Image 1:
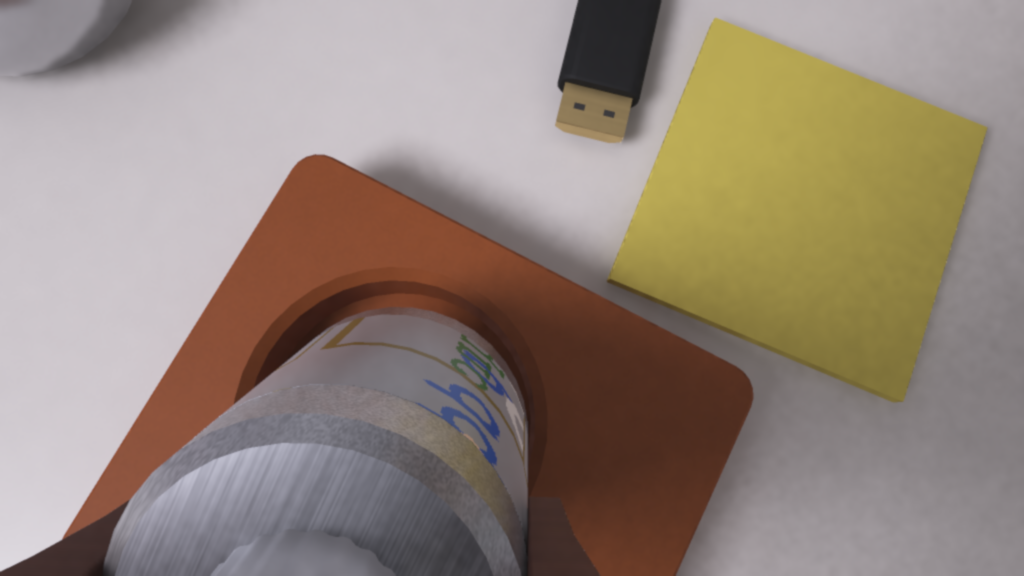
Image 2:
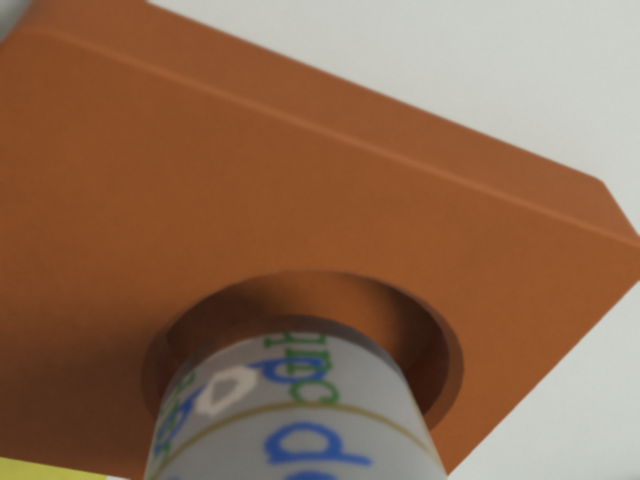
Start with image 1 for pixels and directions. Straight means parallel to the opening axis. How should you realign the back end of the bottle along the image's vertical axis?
Tilt it up
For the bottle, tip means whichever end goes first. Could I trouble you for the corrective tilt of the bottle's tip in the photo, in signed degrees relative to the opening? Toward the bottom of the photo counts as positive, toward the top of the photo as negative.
+21°
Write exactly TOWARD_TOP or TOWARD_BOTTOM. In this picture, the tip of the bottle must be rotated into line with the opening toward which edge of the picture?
TOWARD_BOTTOM
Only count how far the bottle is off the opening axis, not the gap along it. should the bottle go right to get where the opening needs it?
no
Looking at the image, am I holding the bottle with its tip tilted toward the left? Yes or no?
No
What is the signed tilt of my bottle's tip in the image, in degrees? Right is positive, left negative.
4°
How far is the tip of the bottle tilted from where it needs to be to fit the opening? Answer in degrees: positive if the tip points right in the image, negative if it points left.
+4°
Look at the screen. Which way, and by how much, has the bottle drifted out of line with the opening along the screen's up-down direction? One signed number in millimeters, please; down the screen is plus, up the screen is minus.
+1.1 mm
